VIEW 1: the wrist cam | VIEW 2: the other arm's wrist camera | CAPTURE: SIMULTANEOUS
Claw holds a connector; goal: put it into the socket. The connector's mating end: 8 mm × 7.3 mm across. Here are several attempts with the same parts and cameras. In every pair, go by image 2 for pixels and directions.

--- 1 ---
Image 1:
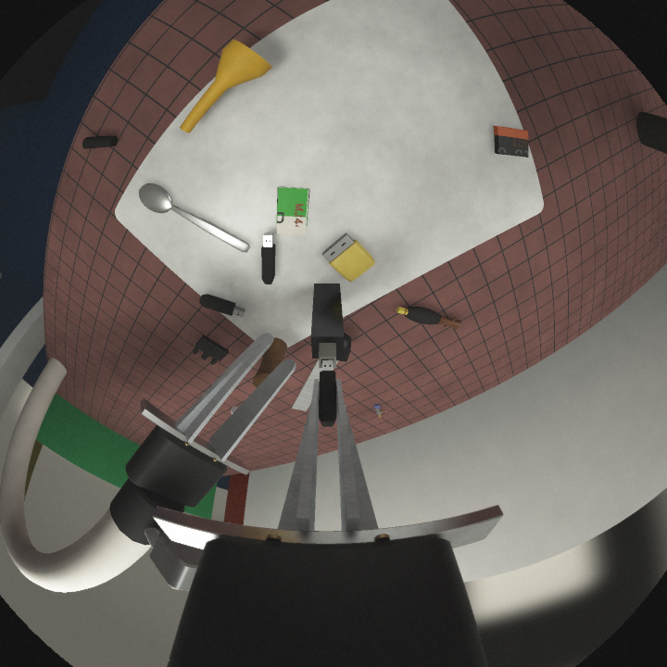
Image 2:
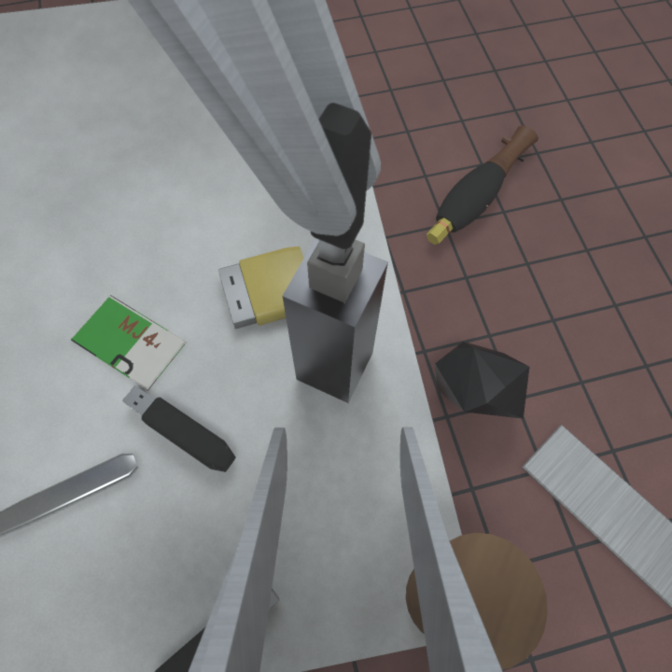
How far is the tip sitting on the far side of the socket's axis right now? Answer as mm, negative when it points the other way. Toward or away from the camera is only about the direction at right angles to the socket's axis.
0.0
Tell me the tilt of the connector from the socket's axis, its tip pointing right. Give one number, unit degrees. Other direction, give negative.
0
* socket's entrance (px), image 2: (336, 252)
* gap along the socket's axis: 0.2 mm

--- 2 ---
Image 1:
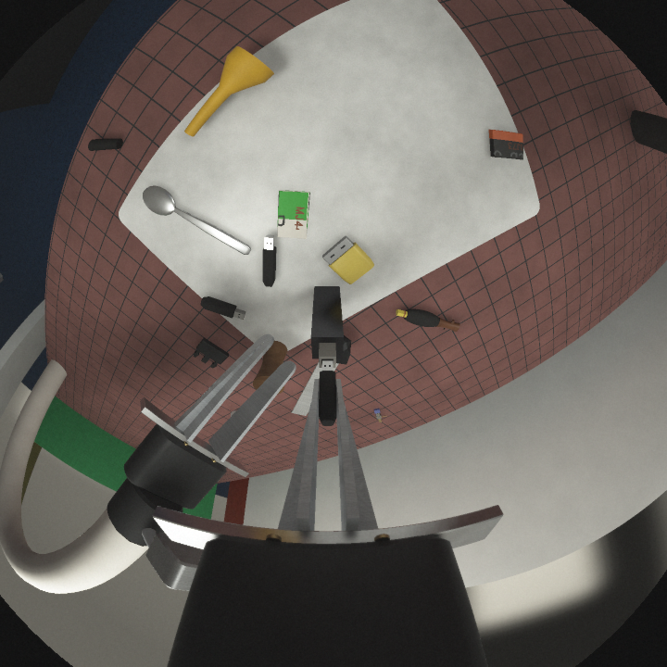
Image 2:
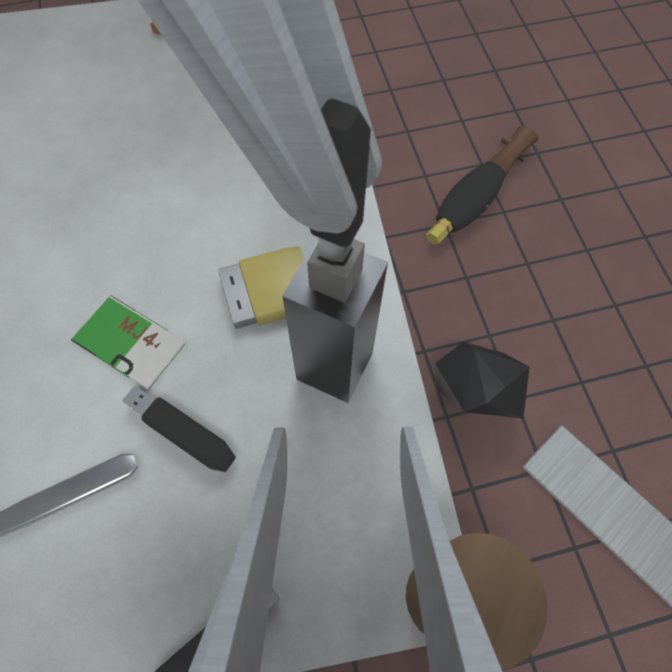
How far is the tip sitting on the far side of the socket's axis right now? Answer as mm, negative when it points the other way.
0.0
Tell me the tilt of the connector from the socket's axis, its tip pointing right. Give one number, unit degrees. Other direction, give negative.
0
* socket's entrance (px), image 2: (336, 252)
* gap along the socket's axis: 1.0 mm

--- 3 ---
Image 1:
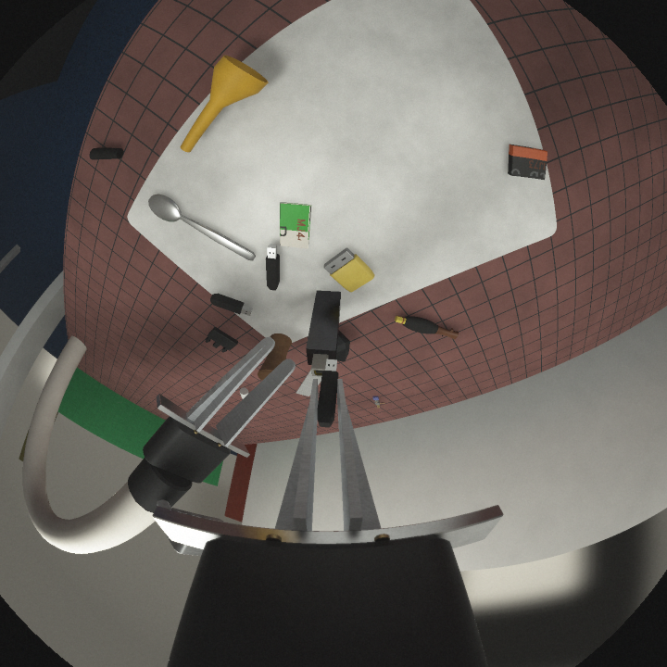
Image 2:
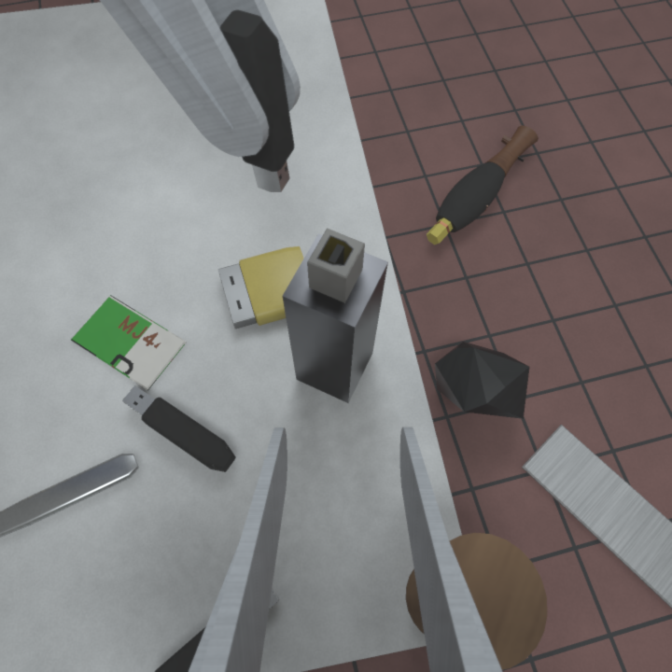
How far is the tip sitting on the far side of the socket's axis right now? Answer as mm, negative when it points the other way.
22.5
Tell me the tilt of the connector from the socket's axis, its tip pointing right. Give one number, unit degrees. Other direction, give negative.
3
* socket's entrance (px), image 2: (336, 252)
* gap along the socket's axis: 5.2 mm

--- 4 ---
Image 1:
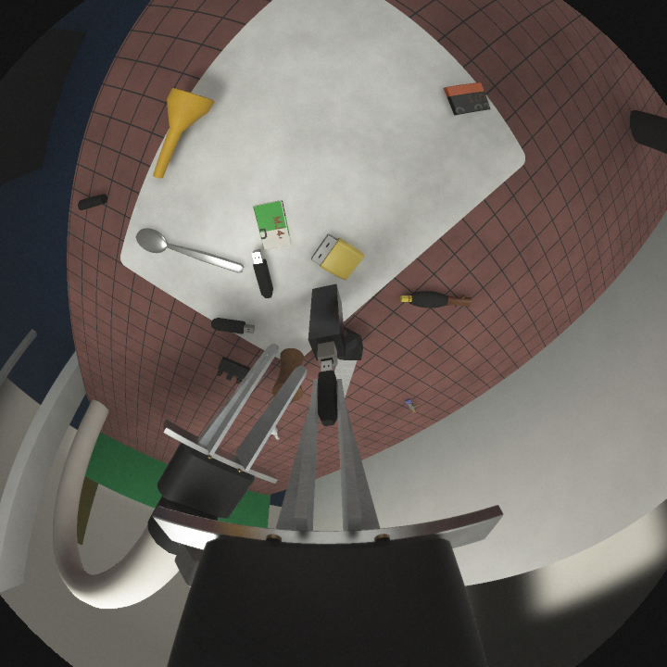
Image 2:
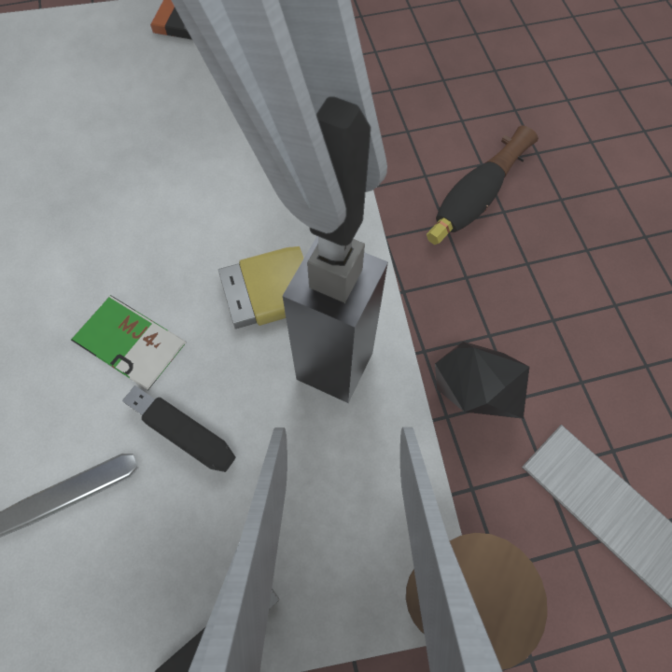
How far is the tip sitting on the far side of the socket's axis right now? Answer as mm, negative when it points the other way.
-0.2
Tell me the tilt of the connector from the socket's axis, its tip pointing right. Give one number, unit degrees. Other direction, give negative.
0
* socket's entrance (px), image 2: (336, 252)
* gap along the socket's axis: 1.7 mm
